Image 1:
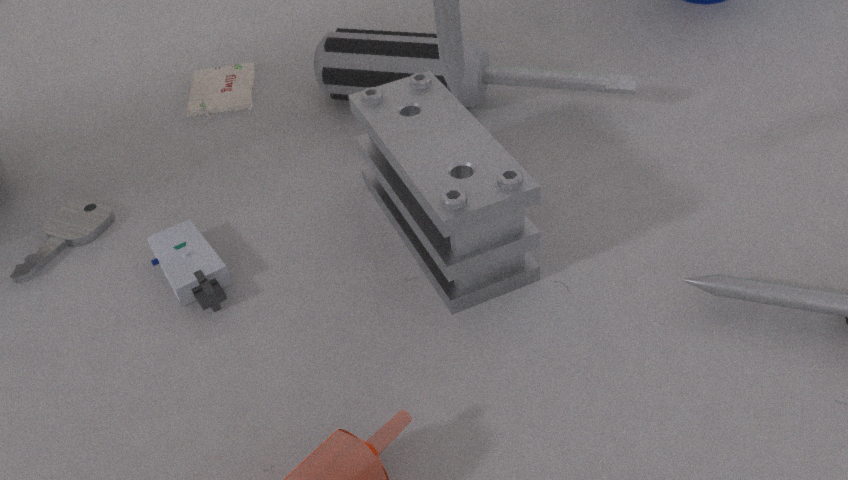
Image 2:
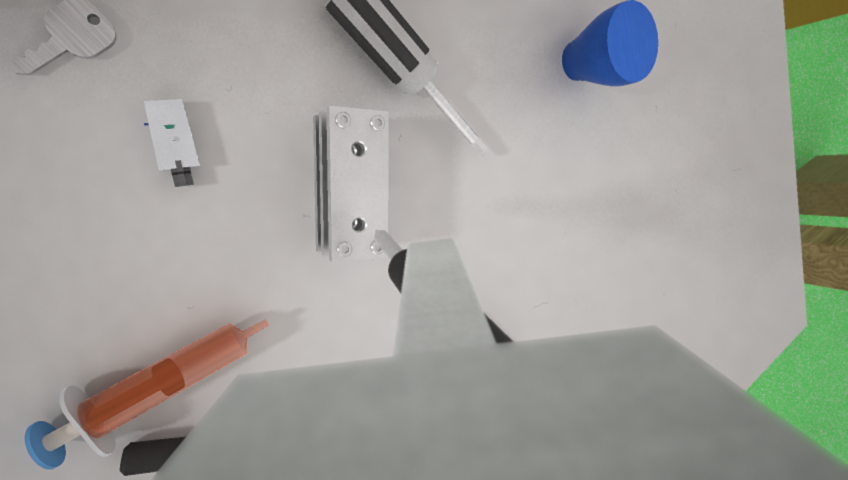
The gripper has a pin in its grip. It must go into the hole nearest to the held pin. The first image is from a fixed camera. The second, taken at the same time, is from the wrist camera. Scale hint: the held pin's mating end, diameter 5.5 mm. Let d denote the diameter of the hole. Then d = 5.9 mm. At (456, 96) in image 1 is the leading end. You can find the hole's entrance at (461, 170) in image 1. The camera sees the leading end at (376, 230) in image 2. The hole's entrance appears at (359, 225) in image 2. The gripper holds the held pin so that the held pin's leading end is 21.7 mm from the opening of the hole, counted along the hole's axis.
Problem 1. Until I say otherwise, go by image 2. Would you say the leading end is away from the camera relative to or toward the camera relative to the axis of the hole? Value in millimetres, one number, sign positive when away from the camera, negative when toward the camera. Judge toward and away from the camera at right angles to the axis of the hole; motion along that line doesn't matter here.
-0.1
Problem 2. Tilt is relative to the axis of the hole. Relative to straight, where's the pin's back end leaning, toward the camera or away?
It's leaning toward the camera.
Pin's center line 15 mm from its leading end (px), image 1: (450, 46)
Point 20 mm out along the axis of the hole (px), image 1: (456, 102)
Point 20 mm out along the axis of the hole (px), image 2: (375, 230)
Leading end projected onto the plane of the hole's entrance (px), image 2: (359, 225)
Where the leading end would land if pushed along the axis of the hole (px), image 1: (461, 170)
